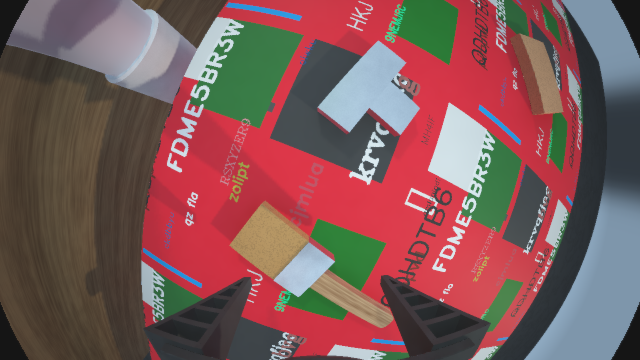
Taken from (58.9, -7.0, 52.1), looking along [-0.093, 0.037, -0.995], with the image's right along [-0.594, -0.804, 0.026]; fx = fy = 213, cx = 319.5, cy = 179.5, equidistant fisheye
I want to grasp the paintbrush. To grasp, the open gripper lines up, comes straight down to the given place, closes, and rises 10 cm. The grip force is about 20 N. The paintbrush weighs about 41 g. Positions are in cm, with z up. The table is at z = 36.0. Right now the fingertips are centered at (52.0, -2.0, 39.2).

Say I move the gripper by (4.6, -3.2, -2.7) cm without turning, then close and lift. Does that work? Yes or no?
No
